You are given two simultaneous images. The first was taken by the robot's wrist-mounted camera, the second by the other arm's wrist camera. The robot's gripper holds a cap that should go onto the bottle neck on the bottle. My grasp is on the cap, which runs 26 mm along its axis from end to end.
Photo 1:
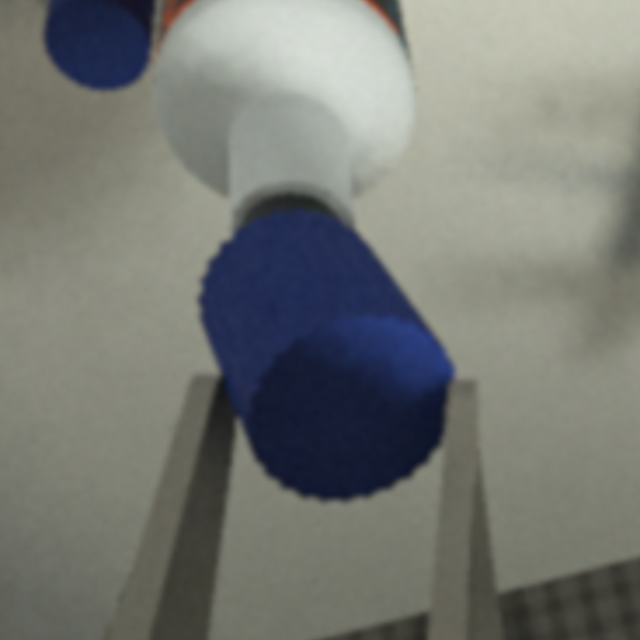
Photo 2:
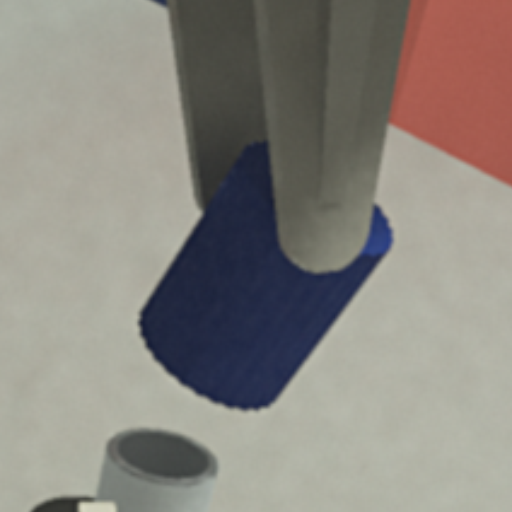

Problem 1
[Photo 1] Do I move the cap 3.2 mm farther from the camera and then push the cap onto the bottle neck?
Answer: No. Tilt the cap's rear end 13° left and 15° farther from the camera, pivoting on its leading end. Then make that move, and push it straight on.
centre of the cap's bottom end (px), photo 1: (292, 297)
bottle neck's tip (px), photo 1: (292, 233)
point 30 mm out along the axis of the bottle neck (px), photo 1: (299, 407)
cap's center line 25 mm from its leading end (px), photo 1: (353, 407)
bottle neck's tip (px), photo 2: (163, 454)
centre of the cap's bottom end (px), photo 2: (209, 353)
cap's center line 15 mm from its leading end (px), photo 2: (269, 266)
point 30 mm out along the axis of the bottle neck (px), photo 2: (211, 249)
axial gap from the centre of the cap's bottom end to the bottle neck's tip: 15.5 mm
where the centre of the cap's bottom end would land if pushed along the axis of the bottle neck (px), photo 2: (184, 455)
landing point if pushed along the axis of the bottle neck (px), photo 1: (289, 213)
